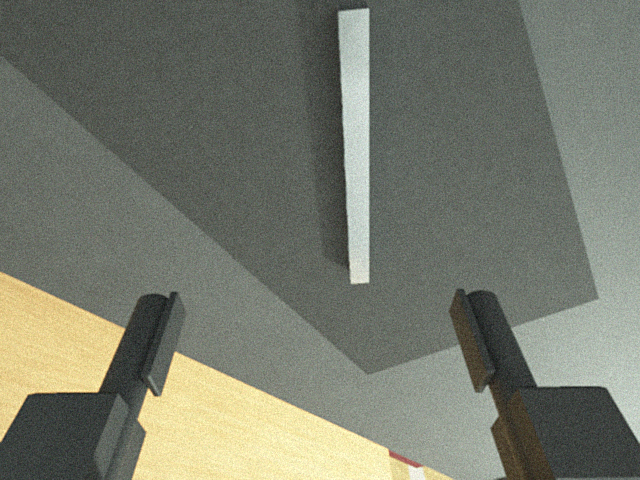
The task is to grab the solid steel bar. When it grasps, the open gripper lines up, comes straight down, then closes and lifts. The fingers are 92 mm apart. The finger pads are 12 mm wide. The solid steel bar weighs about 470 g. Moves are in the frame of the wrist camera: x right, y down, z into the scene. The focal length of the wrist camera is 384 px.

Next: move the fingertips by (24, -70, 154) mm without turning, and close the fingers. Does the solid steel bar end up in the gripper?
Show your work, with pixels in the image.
Open fingertips: (289, 173) and (413, 172)
Their height above the table: 7 mm
Way in: clear.
The fingers overlap it by 10 mm from their tips.
Width at the pads: 16 mm
Once gripped, the pads press on it head-on.
Weight: about 470 g
Center of mass: (356, 175), 2 mm horizontally from the middle of where it's gripped
The pads can hold that.
Answer: Yes.
